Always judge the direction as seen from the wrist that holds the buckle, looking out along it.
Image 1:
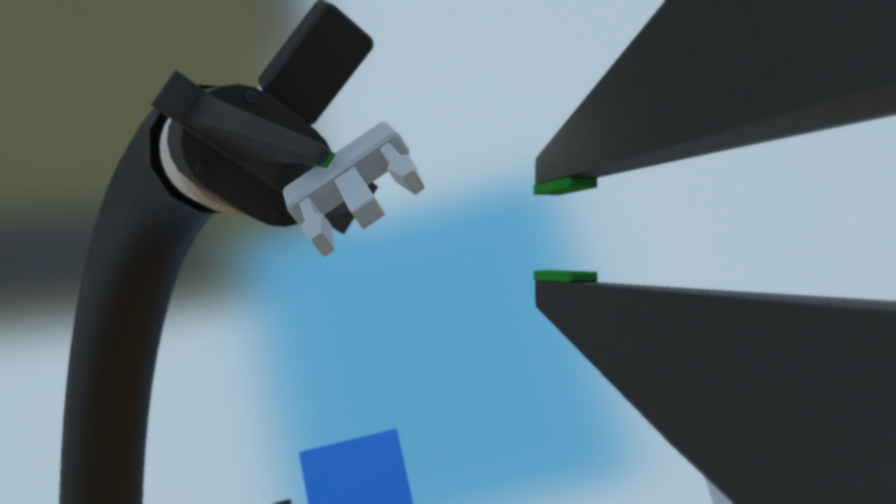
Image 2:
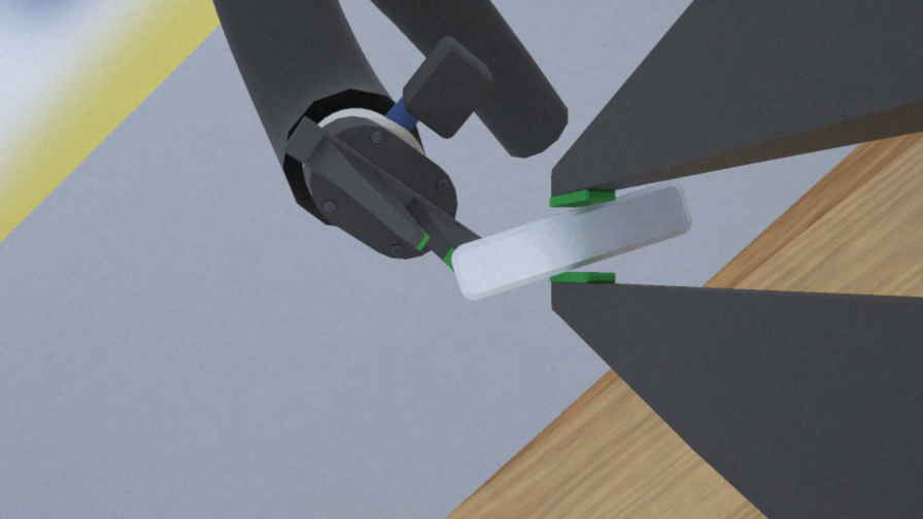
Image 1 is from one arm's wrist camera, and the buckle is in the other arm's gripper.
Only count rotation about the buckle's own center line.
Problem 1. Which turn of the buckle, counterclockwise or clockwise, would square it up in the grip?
clockwise
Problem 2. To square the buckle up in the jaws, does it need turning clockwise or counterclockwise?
clockwise
